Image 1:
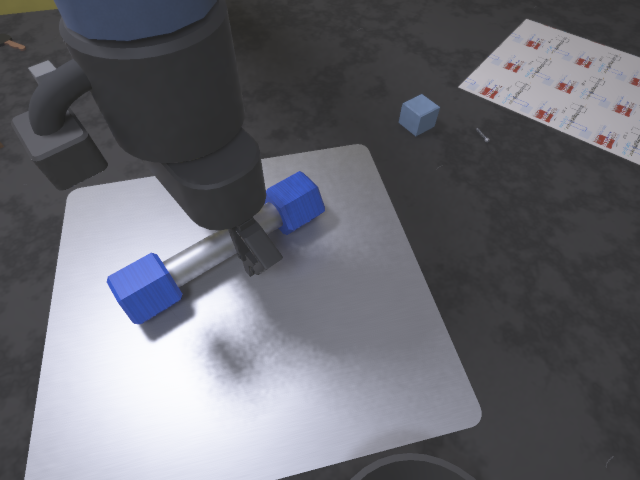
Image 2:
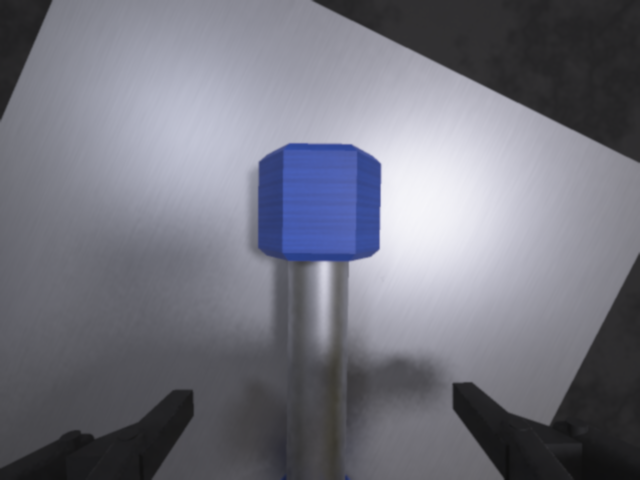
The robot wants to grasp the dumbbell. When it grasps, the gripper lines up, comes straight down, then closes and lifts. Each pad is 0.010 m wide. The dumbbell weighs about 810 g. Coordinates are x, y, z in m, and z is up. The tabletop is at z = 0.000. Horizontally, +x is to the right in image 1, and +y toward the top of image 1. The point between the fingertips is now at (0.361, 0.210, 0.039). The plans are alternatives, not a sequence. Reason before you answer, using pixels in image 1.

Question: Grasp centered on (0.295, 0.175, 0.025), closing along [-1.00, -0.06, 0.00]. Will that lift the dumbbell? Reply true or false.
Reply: Open fingertips: (70, 278) and (188, 273)
Their height above the table: 0.025 m
Way in: a finger hits the dumbbell at (188, 264).
Answer: false

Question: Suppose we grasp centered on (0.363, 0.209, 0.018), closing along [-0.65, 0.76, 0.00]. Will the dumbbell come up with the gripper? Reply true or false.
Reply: Open fingertips: (197, 212) and (256, 281)
Their height above the table: 0.018 m
Way in: clear.
The fingers overlap it by 0.015 m from their tips.
Width at the pads: 0.023 m
Once gripped, the pads press on it head-on.
Weight: about 810 g
Center of mass: (225, 243), 0.001 m horizontally from the middle of where it's gripped
The pads can hold that.
Answer: true

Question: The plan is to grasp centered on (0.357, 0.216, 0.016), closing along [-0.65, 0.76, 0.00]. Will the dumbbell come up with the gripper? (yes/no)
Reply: Open fingertips: (192, 207) and (250, 274)
Their height above the table: 0.016 m
Way in: clear.
The fingers overlap it by 0.017 m from their tips.
Width at the pads: 0.023 m
Once gripped, the pads press on it head-on.
Weight: about 810 g
Center of mass: (225, 243), 0.001 m horizontally from the middle of where it's gripped
The pads can hold that.
Answer: yes

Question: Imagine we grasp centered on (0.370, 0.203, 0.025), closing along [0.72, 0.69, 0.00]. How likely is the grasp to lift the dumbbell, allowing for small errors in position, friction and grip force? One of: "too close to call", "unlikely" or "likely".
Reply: Open fingertips: (184, 279) and (273, 216)
Their height above the table: 0.025 m
Way in: a finger hits the dumbbell at (281, 202).
Answer: unlikely

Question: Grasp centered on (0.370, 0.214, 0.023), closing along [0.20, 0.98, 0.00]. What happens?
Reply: Open fingertips: (214, 283) and (249, 196)
Their height above the table: 0.023 m
Way in: clear.
The fingers overlap it by 0.010 m from their tips.
They meet a corner or a slope.
That's too steep for friction to hold.
Answer: It slips out of the fingers as they lift.

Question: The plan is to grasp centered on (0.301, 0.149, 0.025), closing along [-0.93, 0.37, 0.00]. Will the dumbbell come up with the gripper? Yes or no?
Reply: Open fingertips: (79, 287) and (181, 328)
Their height above the table: 0.025 m
Way in: clear.
The fingers overlap it by 0.017 m from their tips.
They meet a corner or a slope.
That's too steep for friction to hold.
Answer: No
